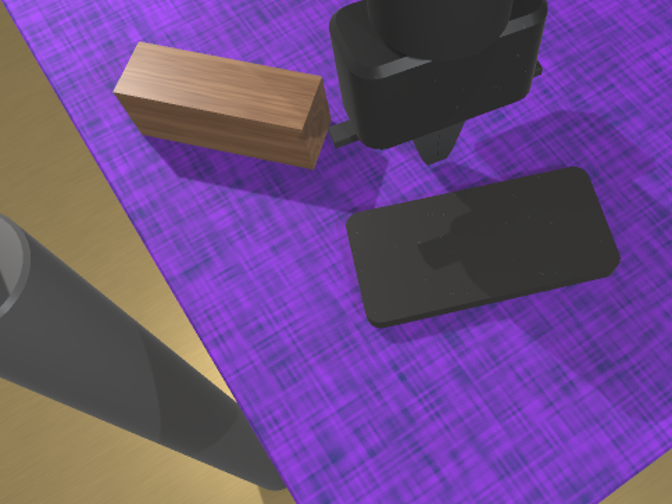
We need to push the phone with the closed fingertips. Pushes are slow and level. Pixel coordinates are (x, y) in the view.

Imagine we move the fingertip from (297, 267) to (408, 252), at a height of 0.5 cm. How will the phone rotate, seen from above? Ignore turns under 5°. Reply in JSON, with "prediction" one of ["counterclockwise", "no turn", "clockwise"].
{"prediction": "no turn"}
